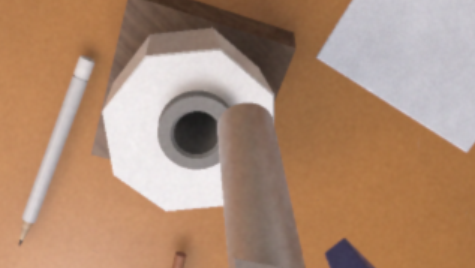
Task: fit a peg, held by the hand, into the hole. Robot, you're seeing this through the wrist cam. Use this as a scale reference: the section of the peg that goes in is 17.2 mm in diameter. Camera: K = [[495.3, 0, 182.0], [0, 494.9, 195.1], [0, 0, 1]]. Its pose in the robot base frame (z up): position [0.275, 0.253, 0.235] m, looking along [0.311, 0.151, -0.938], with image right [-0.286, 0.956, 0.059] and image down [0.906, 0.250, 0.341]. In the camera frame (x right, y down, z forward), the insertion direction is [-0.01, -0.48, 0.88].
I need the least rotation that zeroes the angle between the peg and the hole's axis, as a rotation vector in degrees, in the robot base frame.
[4, -16, -1]
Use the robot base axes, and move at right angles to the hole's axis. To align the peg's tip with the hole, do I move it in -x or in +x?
+x
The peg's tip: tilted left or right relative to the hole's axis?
Right
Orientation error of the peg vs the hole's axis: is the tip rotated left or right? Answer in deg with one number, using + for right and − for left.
+4
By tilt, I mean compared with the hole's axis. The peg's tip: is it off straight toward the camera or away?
Toward, by 15°.
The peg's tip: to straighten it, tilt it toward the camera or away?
Away, by 15°.
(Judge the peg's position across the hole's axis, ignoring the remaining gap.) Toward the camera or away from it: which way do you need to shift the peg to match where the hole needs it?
Away
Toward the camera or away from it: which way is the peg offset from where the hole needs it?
Toward
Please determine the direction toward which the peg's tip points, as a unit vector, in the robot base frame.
[-0.42, -0.07, -0.91]
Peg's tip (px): [245, 126]
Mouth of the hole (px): [197, 134]
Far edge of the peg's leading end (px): [249, 147]
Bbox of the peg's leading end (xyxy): [217, 102, 273, 147]
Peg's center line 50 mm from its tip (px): [264, 255]
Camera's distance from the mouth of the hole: 18.8 cm
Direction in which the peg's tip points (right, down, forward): [0.00, -0.70, 0.71]
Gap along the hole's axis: 32 mm
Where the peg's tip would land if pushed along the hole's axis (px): [234, 94]
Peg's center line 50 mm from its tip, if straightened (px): [273, 208]
